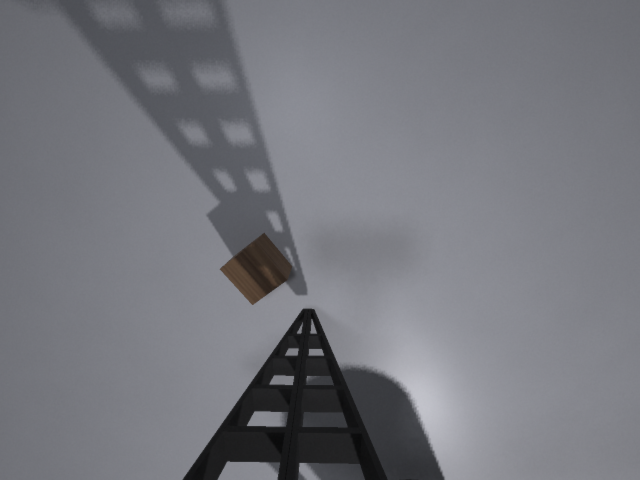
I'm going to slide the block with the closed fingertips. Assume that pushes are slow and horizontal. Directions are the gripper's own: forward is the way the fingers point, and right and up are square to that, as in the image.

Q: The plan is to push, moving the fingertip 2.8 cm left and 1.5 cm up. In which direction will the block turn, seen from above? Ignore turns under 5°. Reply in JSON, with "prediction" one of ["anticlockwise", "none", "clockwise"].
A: {"prediction": "clockwise"}

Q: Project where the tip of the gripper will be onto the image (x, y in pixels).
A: (260, 288)

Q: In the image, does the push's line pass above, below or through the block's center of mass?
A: Below it
